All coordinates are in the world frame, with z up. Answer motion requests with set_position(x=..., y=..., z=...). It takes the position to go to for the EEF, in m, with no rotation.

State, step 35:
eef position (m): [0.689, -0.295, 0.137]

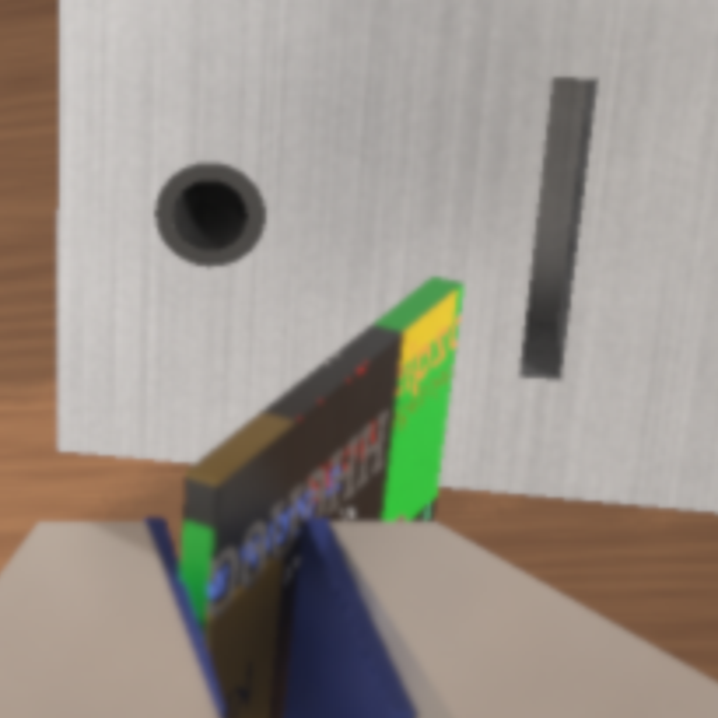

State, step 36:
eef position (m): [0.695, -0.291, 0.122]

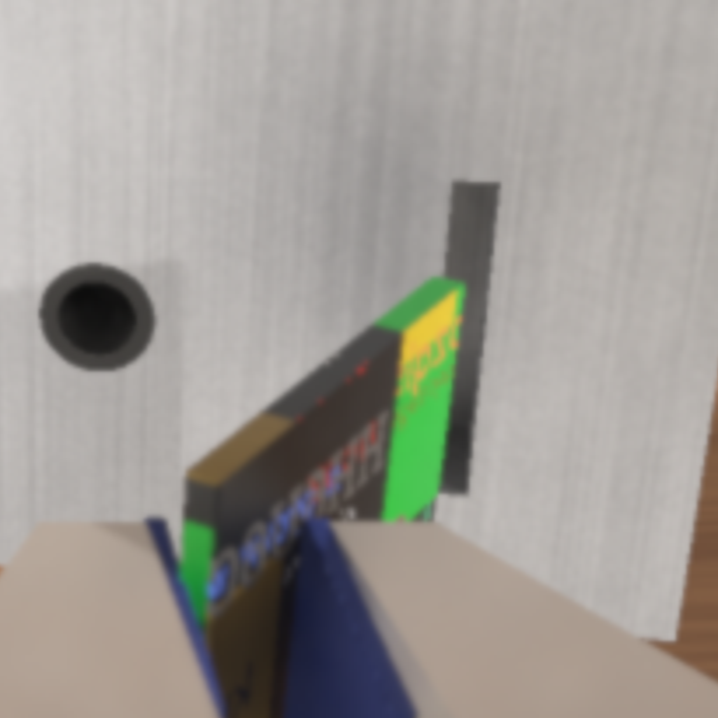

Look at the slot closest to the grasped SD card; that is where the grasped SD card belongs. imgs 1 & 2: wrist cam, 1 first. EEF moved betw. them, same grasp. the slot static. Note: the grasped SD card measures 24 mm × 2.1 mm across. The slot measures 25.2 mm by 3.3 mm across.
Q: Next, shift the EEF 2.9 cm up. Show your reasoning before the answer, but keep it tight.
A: Now at [0.695, -0.291, 0.122]
Move by [0.000, 0.000, 0.029]
x: 0.695 + 0.000 = 0.695
y: -0.291 + 0.000 = -0.291
z: 0.122 + 0.029 = 0.151
Final answer: set_position(x=0.695, y=-0.291, z=0.151)
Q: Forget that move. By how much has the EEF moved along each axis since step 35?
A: [0.006, 0.004, -0.015]
